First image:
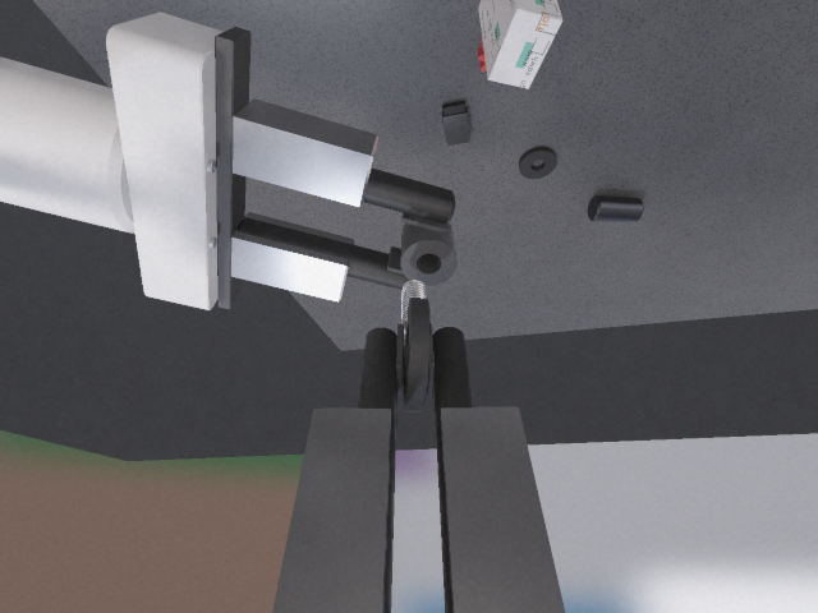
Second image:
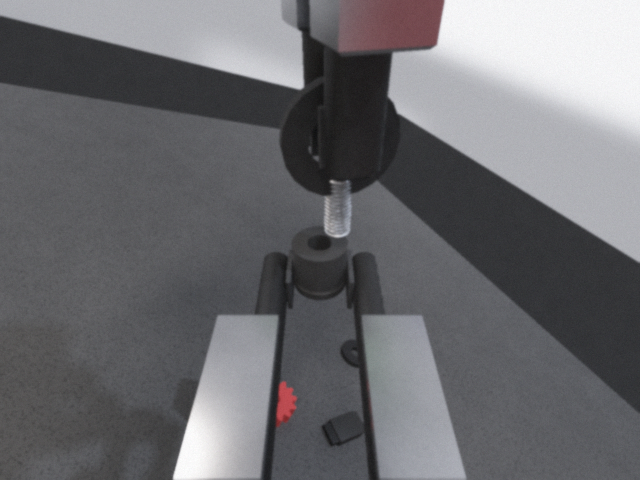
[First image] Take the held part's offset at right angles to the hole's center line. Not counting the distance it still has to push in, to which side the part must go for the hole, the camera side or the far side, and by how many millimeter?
To the camera side, 5 mm.
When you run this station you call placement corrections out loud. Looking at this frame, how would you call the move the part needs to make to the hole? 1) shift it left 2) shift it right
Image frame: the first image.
2
